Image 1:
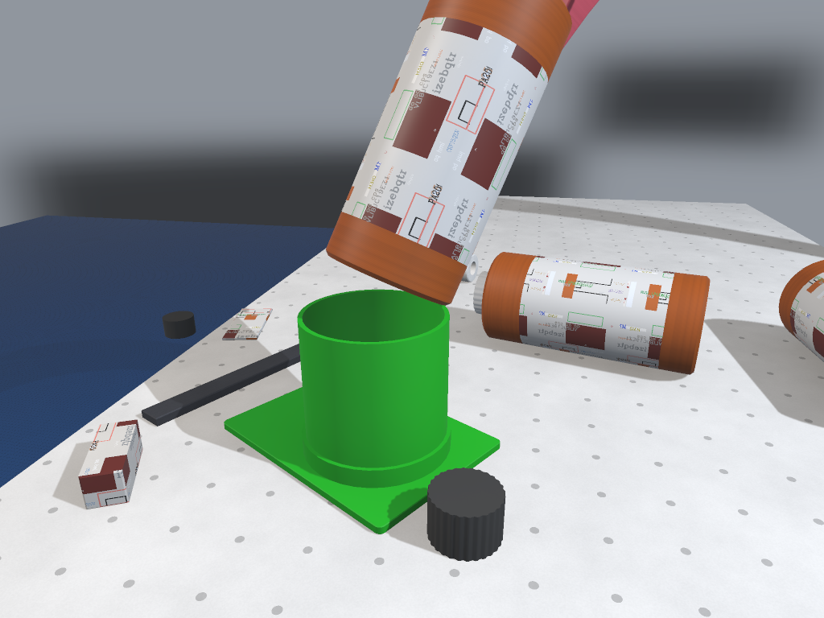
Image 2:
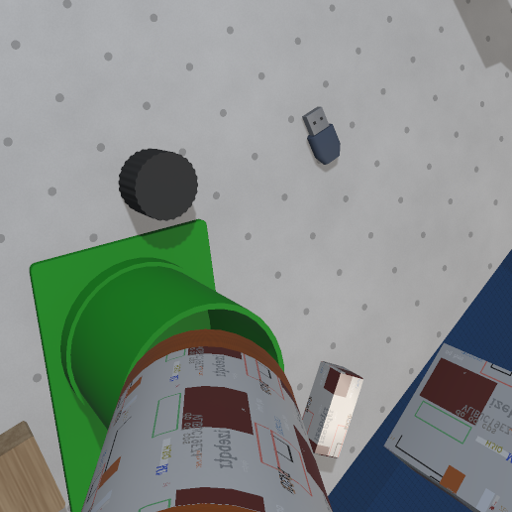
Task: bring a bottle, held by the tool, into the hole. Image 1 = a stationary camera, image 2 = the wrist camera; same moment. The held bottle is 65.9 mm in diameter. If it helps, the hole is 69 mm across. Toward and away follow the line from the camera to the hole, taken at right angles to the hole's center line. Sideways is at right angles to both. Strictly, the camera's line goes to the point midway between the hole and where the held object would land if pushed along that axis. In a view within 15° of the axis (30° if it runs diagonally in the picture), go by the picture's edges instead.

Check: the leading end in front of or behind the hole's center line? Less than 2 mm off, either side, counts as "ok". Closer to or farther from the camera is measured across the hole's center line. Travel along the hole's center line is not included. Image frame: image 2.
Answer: In front

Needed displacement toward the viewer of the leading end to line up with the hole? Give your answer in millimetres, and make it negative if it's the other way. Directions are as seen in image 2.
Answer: -5.9

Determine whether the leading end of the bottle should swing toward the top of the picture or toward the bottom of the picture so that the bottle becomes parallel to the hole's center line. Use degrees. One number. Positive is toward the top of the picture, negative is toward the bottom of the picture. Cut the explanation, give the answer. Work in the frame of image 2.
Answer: -17

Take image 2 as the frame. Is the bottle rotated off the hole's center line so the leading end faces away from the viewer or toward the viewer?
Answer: Away
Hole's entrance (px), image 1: (373, 313)
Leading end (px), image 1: (387, 280)
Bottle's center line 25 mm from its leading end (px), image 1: (407, 232)
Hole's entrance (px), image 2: (207, 396)
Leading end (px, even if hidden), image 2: (206, 417)
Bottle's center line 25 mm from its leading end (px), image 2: (206, 450)
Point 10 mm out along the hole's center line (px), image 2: (219, 406)
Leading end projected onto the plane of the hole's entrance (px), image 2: (188, 399)
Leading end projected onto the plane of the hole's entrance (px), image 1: (387, 309)

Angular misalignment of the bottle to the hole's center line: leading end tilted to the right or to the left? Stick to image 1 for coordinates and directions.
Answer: Left

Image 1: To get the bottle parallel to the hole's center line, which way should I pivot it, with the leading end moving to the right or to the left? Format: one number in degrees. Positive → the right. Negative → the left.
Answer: +24
